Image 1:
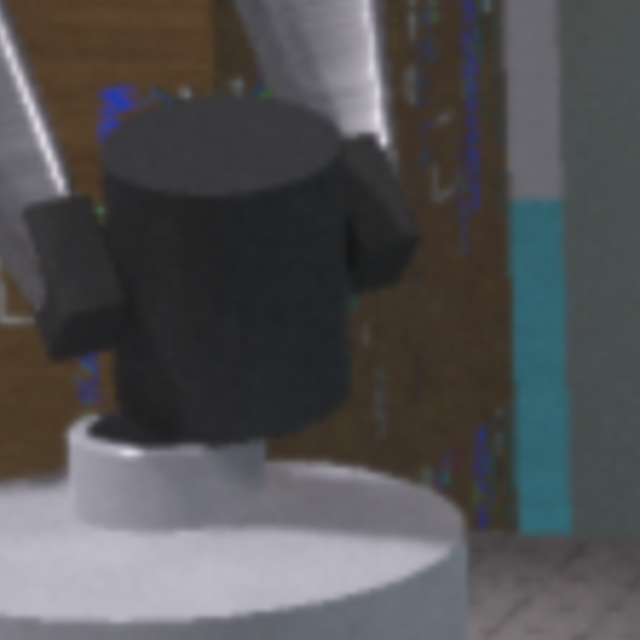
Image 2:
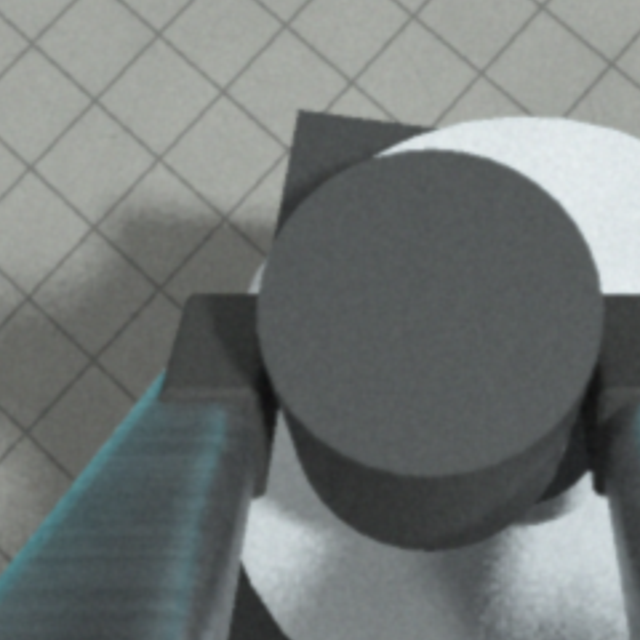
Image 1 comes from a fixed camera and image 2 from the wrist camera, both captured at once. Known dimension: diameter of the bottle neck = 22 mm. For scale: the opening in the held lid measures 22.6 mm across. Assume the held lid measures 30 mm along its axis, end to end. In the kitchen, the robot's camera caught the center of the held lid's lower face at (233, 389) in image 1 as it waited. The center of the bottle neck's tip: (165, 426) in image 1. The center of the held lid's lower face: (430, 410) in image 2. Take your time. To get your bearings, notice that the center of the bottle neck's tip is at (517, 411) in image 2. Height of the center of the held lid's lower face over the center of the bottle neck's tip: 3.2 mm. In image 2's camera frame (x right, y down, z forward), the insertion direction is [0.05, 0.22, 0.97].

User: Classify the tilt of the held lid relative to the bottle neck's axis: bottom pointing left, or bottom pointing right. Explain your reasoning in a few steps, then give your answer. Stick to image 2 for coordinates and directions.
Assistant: Bottom at (430, 410)
30 mm back along its center line: (431, 305)
If it were straight, that would be at (392, 391)
The difference has a component of 36.9 px right
At about 12.98 px/mm, that's 36.9 / 12.98 = 2.8 mm
Its rear end leans asin(2.8 / 30) = 5° that way, so its bottom points left
Answer: left
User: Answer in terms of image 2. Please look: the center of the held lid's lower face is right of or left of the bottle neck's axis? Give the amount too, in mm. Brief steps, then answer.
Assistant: Bottom at (430, 410), bottle neck at (517, 411)
Gap along the axis ≈ 3.2 mm
Pushed straight on, it lands at (434, 412)
Its miss has a component of 83.5 px left
Scale that way ≈ 10.11 px/mm
Offset = 83.5 / 10.11 = 8.3 mm
Answer: 8.3 mm left
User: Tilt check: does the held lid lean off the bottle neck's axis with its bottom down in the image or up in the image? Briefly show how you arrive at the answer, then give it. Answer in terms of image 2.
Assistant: Bottom at (430, 410)
30 mm back along its center line: (431, 305)
If it were straight, that would be at (392, 391)
The difference has a component of 87.1 px up in the image
At about 13.1 px/mm, that's 87.1 / 13.1 = 6.6 mm
Its rear end leans asin(6.6 / 30) = 13° that way, so its bottom points down in the image
Answer: down
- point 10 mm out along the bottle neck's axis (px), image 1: (162, 339)
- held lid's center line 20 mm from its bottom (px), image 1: (225, 229)
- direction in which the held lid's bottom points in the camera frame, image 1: [0.02, 0.92, 0.39]
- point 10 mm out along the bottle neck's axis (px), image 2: (513, 406)
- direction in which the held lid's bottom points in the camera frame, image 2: [-0.05, 0.43, 0.90]
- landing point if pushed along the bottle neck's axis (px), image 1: (234, 416)
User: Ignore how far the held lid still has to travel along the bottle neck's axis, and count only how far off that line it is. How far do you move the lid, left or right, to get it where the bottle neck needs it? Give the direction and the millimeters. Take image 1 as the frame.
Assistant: 7.8 mm left
